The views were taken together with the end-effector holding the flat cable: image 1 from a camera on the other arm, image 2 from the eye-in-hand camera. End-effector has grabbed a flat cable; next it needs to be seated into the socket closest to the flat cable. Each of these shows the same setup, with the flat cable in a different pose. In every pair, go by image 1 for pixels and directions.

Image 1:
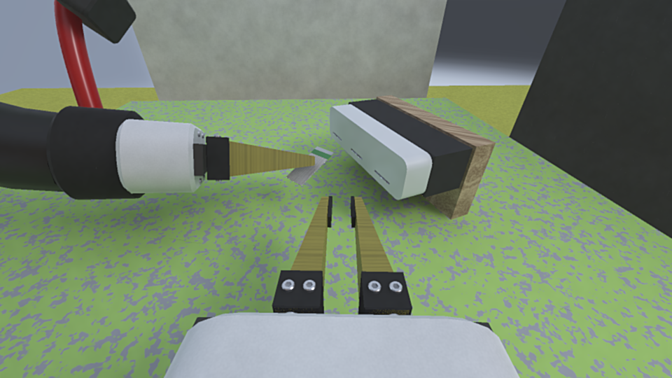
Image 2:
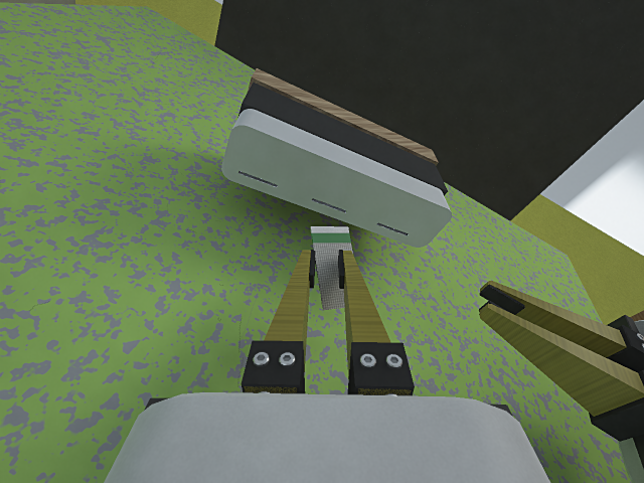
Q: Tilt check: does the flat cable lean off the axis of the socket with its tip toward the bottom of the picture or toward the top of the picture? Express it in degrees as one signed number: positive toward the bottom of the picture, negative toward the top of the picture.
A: -31

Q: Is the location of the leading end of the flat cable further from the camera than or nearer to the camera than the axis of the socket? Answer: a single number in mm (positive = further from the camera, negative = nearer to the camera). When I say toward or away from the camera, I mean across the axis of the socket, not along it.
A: -0.6

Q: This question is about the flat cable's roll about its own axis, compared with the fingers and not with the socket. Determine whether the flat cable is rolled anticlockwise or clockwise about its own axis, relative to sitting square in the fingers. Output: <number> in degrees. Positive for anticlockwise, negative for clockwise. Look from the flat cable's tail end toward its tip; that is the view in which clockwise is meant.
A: -26

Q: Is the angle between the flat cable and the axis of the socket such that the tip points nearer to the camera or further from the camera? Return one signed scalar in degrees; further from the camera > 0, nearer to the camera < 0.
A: +8
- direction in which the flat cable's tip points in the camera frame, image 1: [0.64, -0.70, 0.33]
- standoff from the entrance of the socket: 34.0 mm

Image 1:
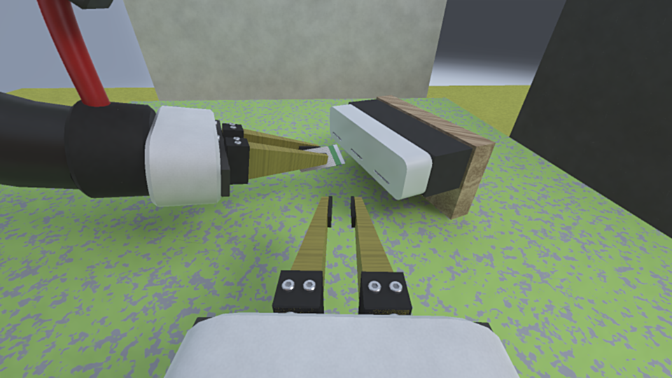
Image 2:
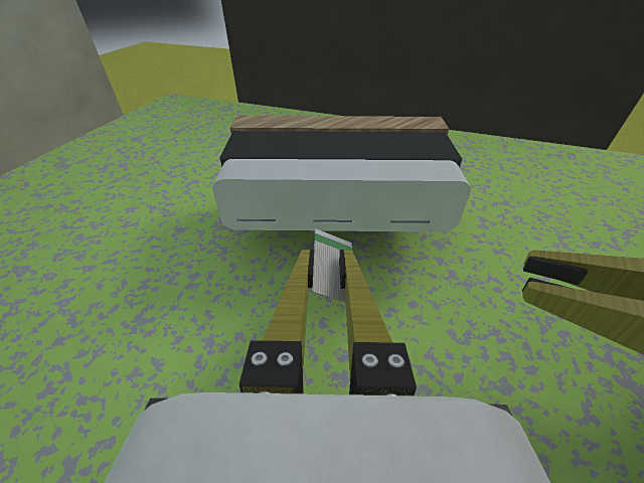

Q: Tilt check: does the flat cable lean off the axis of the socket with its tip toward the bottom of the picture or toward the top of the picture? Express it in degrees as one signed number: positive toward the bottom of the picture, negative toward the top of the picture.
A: 0

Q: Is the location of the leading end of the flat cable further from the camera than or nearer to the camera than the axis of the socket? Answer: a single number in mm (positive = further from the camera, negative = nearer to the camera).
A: -1.7

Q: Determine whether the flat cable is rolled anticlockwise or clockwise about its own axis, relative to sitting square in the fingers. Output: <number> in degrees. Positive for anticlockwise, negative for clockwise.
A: -27

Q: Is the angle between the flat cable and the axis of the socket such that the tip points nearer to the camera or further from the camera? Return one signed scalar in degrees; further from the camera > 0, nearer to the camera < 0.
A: 0
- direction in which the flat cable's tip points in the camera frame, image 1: [0.92, -0.21, 0.34]
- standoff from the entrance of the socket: 18.5 mm

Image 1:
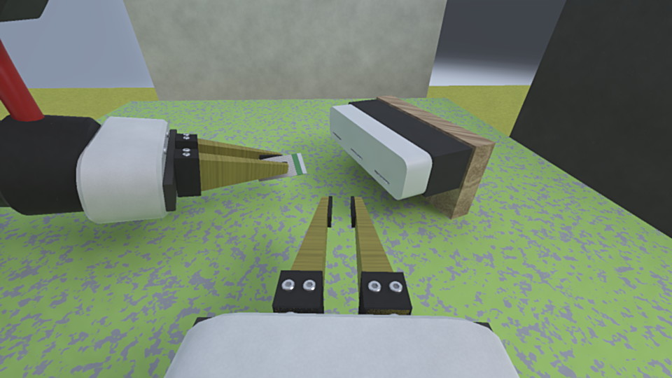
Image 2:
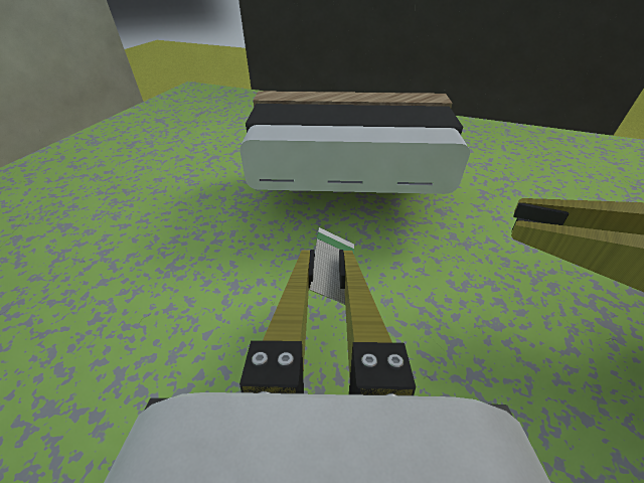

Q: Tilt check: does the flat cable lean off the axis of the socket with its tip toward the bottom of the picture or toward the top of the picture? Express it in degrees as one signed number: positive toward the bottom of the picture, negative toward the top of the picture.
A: +1

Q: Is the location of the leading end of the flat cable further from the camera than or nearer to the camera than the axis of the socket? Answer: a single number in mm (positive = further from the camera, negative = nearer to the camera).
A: +6.5

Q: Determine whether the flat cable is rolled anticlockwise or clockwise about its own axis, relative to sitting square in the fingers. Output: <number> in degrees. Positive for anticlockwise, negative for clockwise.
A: -29

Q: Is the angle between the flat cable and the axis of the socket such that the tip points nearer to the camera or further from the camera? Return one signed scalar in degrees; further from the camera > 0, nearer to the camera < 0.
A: -2
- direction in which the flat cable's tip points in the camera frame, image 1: [0.93, -0.19, 0.31]
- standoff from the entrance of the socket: 57.0 mm

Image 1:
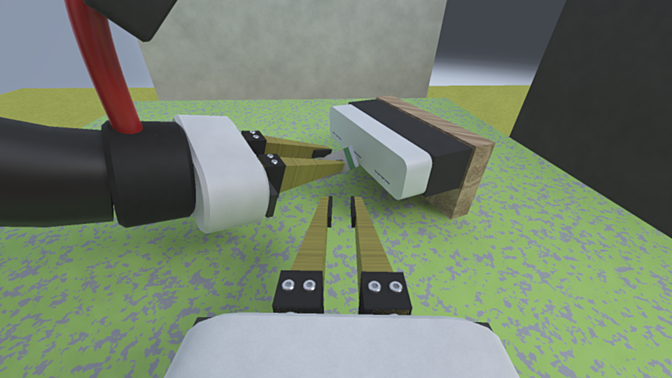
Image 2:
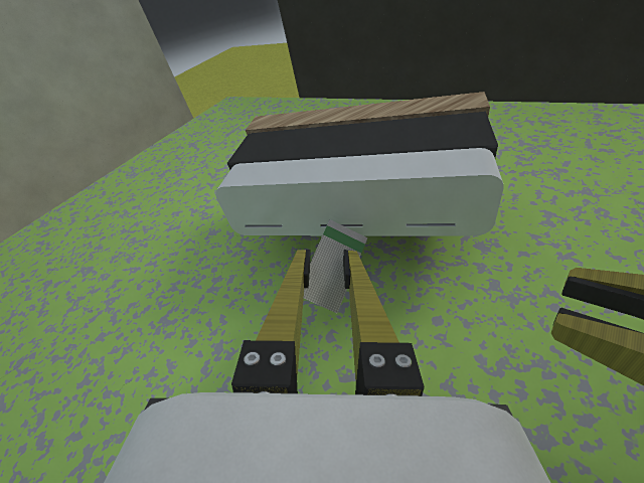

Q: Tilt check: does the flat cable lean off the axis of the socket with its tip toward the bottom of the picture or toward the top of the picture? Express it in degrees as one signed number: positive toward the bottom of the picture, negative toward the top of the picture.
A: -10

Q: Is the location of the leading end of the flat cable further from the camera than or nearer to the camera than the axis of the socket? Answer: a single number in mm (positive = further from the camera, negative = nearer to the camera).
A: -5.0

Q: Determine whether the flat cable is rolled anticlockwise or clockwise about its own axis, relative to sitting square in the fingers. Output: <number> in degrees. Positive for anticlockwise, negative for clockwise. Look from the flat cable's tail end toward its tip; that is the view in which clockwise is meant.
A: -15

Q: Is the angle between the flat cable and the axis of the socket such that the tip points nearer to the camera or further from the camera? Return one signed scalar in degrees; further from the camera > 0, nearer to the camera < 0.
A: -28
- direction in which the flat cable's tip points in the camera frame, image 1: [0.93, -0.35, -0.15]
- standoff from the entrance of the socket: 3.8 mm
